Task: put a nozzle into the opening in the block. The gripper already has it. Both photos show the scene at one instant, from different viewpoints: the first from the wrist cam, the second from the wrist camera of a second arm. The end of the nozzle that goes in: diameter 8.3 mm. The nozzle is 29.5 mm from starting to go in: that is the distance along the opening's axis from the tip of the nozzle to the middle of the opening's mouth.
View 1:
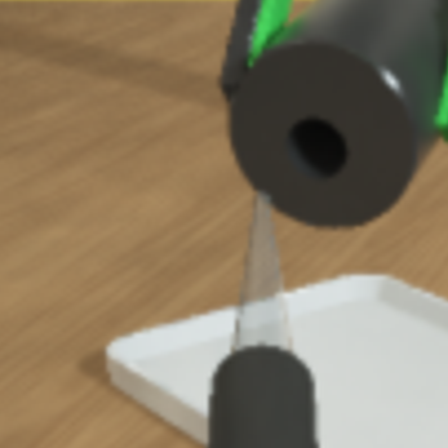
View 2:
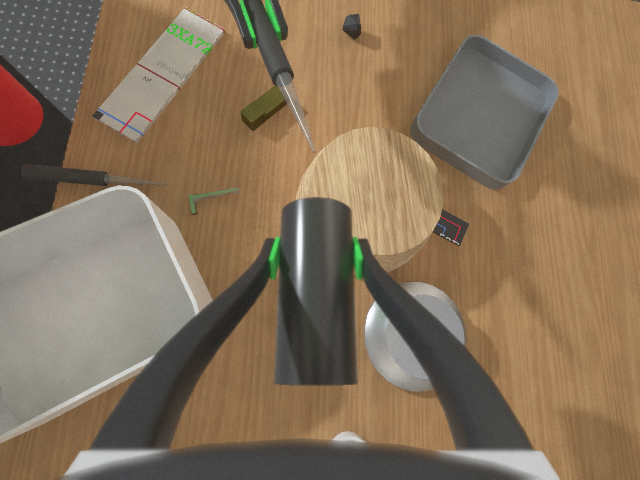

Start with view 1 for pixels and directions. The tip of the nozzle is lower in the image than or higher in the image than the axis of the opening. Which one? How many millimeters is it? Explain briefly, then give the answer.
Leading end at (261,198), opening at (316,149)
Gap along the axis ≈ 29.5 mm
Pushed straight in, it lands at (326,119)
Its miss has a component of 30.6 px toward the top of the picture
Scale that way ≈ 6.15 px/mm
Offset = 30.6 / 6.15 = 5.0 mm
Answer: higher, 5.0 mm
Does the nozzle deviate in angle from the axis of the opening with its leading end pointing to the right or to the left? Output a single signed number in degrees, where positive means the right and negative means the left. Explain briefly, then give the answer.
Leading end at (261,198)
50 mm back along its center line: (262,396)
If it were straight, that would be at (111,377)
The difference has a component of 142.5 px to the right
At about 8.36 px/mm, that's 142.5 / 8.36 = 17.0 mm
Its tail end leans asin(17.0 / 50) = 20° that way, so its leading end points to the left
Answer: -20
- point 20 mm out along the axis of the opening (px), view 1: (273,201)
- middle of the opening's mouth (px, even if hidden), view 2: (318,214)
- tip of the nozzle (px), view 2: (314,152)
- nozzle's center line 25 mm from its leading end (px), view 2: (297,112)
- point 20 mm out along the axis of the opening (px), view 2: (318,175)
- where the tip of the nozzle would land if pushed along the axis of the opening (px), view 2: (314,209)
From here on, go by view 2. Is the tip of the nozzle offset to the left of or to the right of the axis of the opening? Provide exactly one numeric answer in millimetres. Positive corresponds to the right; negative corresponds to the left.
-1.7
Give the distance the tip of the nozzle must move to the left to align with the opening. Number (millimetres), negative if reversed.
-1.7
